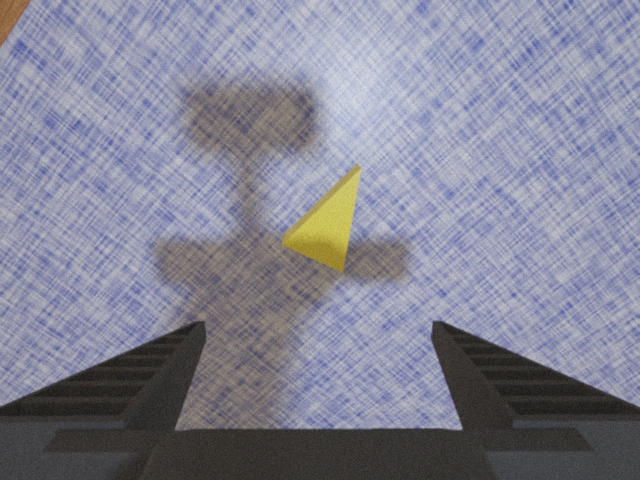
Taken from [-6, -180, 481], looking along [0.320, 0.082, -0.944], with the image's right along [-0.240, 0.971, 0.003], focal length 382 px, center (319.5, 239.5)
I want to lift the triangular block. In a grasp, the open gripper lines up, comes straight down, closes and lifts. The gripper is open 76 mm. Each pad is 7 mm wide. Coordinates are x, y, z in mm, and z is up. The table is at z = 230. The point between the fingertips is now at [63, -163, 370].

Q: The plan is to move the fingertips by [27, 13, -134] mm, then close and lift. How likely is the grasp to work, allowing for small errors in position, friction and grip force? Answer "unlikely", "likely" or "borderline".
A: borderline

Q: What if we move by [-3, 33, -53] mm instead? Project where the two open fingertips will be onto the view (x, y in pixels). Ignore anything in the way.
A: [306, 277] and [468, 277]

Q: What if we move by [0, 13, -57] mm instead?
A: [264, 270] and [423, 270]
